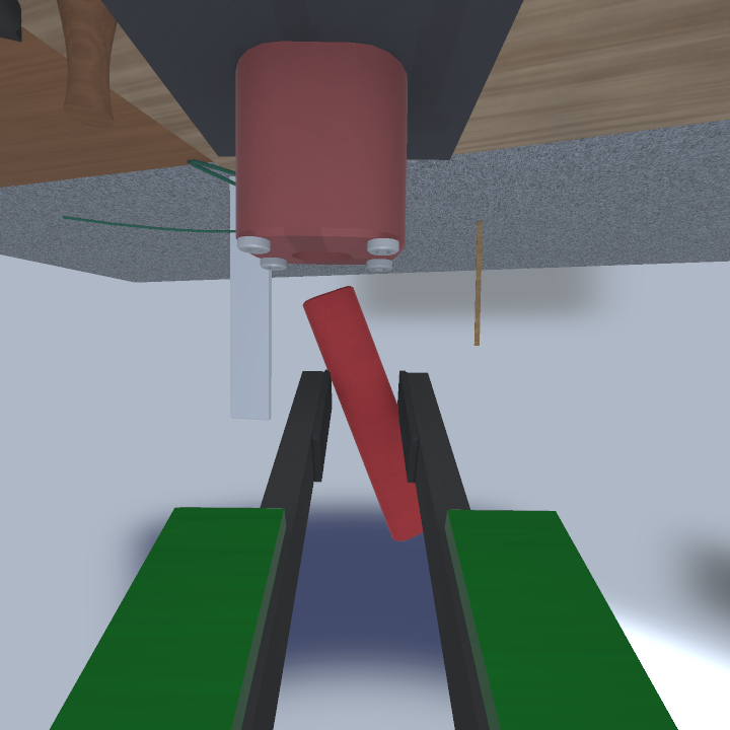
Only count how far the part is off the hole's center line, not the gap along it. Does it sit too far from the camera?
Yes.

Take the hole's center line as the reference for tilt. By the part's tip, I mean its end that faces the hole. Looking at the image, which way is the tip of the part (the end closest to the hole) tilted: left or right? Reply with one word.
left

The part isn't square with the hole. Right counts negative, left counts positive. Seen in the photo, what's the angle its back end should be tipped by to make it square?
21°

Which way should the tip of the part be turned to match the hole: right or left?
Right

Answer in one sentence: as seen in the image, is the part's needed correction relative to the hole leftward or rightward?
Its needed correction is leftward.
